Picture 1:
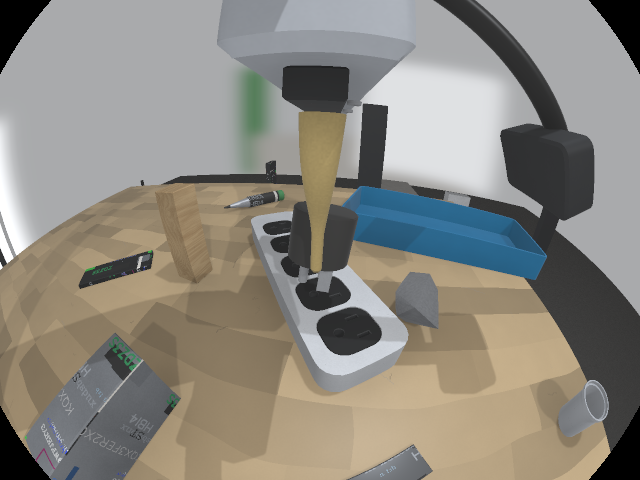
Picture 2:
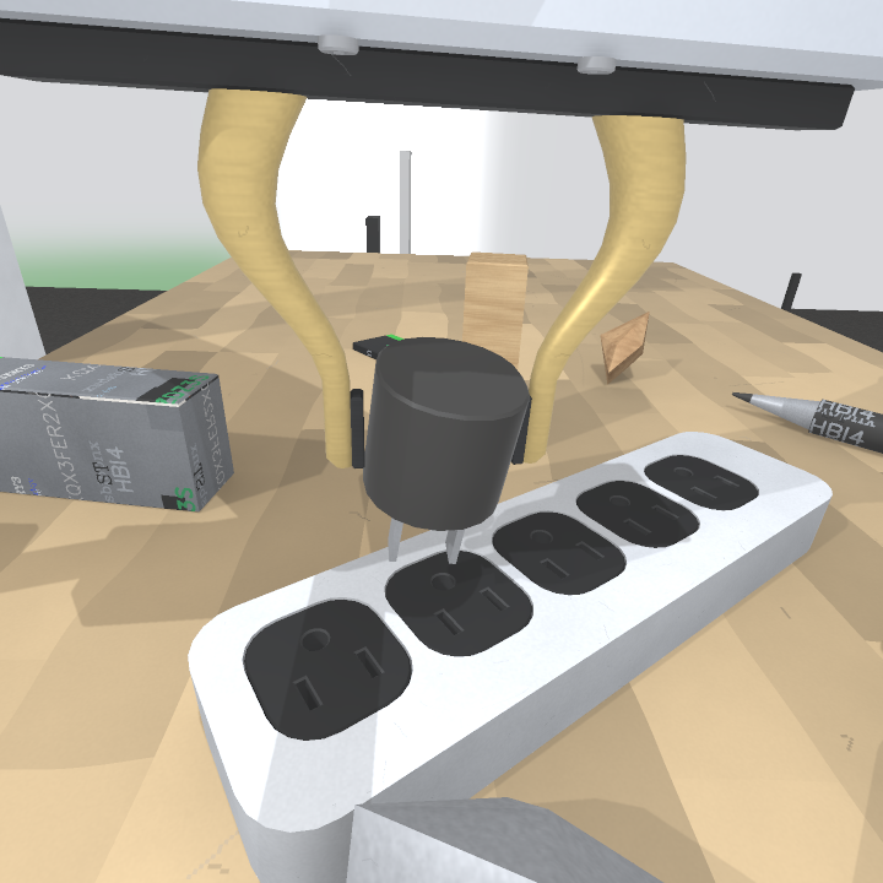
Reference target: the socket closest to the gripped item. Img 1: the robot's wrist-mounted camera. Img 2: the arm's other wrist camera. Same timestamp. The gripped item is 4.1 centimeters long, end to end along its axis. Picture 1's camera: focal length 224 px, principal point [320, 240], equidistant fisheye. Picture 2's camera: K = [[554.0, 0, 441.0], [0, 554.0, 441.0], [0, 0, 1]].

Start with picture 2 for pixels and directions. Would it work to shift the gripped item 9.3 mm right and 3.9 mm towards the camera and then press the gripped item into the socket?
Not yet. Tilt the gripped item's top 8° left and 6° away from the camera, pivoting on its tip. Twist it 28° counterclockwise, as seen from its top. Then make that move, and push it straight in.
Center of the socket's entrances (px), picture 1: [322, 291]
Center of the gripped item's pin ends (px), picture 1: [313, 283]
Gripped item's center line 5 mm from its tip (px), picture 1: [314, 275]
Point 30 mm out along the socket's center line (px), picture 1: [324, 248]
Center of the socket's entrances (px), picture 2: [458, 596]
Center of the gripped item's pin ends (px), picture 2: [419, 536]
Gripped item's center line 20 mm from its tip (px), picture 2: [434, 464]
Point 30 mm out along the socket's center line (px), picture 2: [465, 483]
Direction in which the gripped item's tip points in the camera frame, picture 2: [-0.17, 0.82, 0.55]
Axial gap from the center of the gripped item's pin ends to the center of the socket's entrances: 13.4 mm
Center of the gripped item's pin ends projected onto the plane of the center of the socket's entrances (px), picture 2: [418, 582]
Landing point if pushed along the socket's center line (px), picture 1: [312, 300]
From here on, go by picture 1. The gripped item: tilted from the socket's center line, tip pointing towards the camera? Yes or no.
Yes
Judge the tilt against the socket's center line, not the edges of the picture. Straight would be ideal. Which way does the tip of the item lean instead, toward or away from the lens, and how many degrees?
Toward the lens, 7°
